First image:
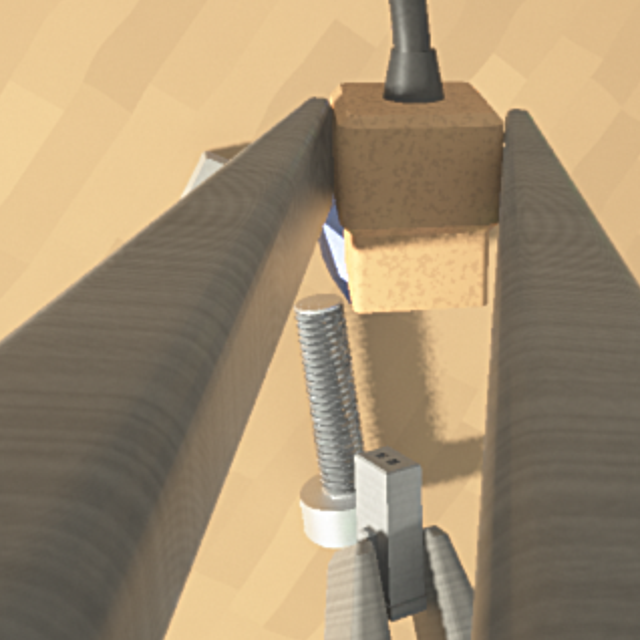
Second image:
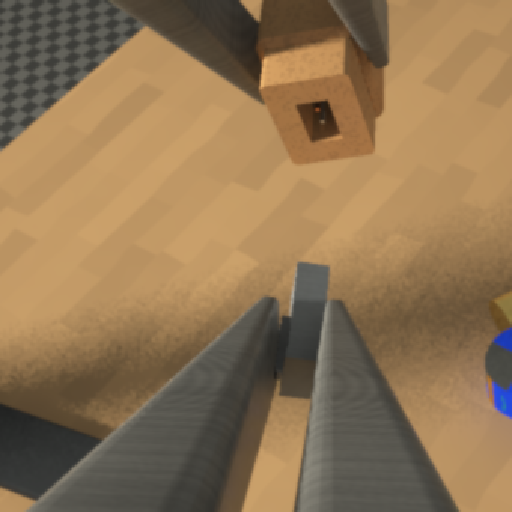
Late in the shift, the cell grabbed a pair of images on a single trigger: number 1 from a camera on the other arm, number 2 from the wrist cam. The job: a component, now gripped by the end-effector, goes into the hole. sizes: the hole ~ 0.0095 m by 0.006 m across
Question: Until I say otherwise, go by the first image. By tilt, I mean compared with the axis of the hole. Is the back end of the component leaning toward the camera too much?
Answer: Yes

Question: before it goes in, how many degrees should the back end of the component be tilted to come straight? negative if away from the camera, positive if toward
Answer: -6.2°

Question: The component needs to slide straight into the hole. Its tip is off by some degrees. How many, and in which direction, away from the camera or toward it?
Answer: 6.2 degrees, away from the camera.

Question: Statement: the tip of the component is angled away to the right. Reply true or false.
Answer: false

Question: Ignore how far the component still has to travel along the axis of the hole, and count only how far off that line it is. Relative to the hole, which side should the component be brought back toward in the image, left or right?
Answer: Right

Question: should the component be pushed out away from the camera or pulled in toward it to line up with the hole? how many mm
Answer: pulled in toward the camera, 8 mm

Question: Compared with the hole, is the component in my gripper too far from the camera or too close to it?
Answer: It's too far from the camera.
